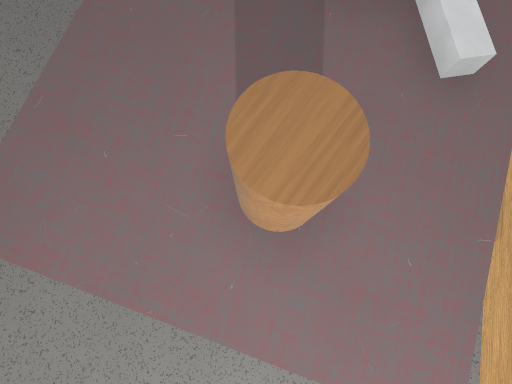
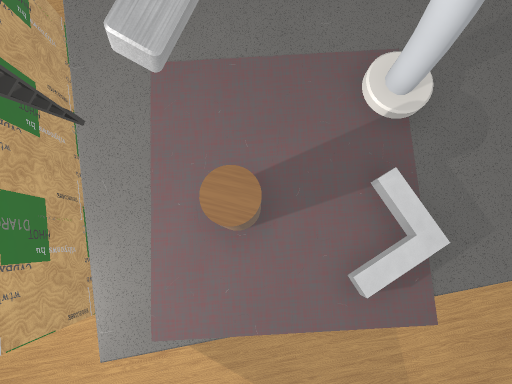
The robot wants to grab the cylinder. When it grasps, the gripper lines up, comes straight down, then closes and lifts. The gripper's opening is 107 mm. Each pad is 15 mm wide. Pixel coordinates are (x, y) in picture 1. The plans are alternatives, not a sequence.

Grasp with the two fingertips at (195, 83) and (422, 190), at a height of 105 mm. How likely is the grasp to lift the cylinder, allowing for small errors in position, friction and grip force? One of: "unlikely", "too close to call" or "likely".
too close to call

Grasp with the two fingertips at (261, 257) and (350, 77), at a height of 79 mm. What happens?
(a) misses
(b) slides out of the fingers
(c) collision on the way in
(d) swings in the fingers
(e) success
e

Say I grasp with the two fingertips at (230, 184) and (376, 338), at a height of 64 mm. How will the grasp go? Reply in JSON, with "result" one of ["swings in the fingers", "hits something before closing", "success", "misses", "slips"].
{"result": "hits something before closing"}
